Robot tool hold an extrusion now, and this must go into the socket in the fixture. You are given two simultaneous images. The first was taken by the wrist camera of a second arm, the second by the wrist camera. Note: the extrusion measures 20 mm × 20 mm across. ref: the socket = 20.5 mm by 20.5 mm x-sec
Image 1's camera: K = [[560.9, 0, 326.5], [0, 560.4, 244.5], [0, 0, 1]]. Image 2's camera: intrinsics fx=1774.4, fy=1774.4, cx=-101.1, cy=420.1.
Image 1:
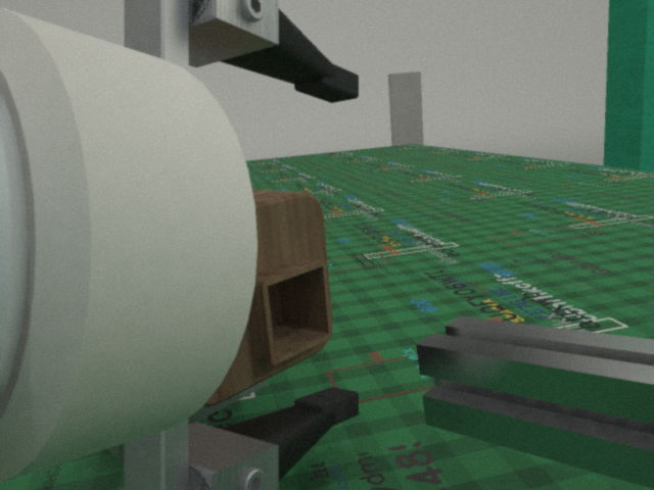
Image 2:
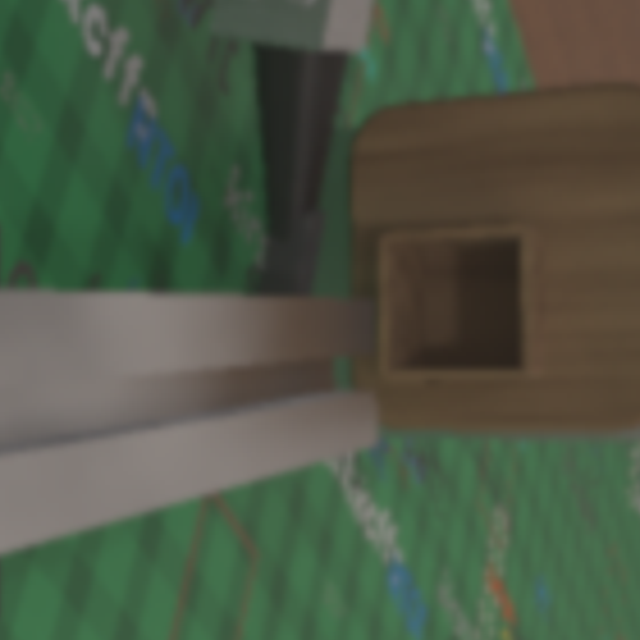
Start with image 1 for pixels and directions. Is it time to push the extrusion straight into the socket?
Not yet. Tilt the extrusion's back end 4.9° toward the bottom of the picture, pivoting on its tip. Shift the extrusion 4 mm toward the top of the picture and 14 mm nearer to the camera. Then guide it straight in.

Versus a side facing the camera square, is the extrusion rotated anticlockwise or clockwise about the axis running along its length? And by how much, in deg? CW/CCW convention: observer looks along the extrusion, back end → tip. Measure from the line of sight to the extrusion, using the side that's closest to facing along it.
anticlockwise, 28.1°

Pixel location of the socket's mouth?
(300, 311)

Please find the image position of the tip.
(443, 368)

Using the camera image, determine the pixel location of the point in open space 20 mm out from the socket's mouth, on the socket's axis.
(355, 326)

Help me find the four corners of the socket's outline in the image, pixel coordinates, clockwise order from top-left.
(267, 286), (322, 266), (328, 333), (275, 359)

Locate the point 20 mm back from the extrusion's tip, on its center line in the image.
(523, 384)

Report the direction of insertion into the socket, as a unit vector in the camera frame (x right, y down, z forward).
[-0.72, -0.11, 0.69]

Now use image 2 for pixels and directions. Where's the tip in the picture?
(303, 373)

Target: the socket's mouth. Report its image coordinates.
(454, 304)

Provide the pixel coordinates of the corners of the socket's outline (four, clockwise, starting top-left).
(388, 241), (521, 234), (522, 369), (389, 371)

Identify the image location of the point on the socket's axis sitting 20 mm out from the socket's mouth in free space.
(416, 300)

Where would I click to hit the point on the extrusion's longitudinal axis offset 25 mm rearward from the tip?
(250, 379)

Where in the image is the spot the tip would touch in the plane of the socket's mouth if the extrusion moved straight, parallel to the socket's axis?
(388, 372)

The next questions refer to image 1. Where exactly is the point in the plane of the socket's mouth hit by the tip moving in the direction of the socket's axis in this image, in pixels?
(329, 334)
